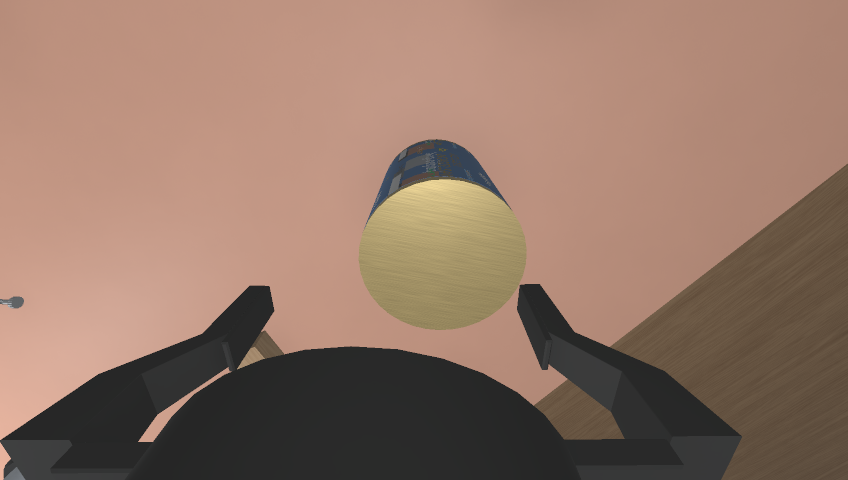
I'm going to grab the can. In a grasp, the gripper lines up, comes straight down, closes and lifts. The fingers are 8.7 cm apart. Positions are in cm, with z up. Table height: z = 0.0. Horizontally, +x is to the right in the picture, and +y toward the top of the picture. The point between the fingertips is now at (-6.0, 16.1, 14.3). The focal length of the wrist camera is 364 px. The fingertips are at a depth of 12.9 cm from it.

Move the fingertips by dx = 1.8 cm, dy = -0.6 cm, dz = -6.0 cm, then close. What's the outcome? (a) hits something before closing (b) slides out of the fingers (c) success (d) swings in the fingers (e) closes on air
c

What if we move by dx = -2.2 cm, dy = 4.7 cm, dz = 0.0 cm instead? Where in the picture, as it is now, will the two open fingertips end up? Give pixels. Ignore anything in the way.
(172, 164) and (459, 163)

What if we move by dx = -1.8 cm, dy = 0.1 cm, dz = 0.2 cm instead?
(216, 297) and (466, 296)
